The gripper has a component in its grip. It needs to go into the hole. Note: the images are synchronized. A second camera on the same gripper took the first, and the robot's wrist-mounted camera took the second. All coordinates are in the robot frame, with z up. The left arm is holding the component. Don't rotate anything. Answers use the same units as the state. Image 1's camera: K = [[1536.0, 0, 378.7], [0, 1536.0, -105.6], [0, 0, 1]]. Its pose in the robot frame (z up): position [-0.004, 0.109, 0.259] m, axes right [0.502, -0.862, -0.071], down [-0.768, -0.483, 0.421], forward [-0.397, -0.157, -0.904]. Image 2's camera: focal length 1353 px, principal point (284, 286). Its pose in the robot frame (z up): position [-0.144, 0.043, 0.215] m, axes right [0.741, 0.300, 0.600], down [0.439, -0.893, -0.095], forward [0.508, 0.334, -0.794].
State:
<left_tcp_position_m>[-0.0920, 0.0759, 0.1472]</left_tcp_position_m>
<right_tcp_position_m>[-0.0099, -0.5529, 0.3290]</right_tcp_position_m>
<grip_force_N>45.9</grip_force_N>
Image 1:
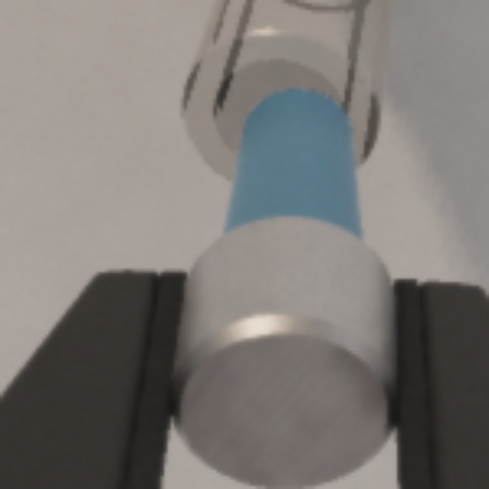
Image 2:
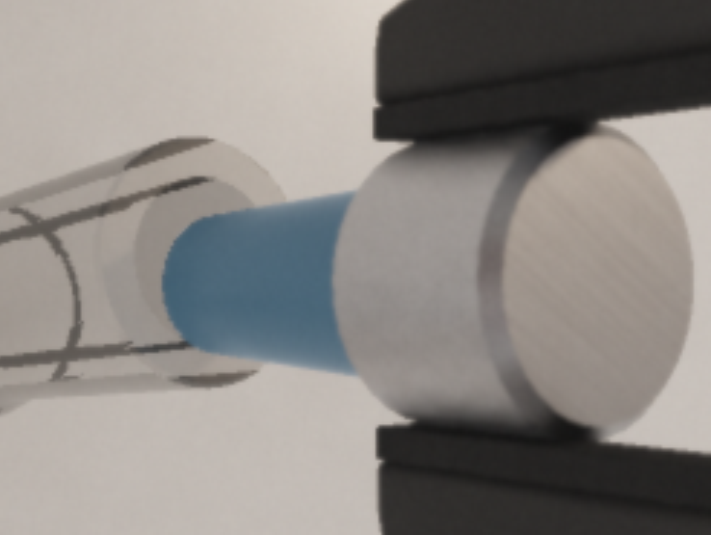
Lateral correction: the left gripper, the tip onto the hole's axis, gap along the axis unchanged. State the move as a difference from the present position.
[-0.0006, 0.0022, 0.0000]

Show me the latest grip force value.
45.9 N
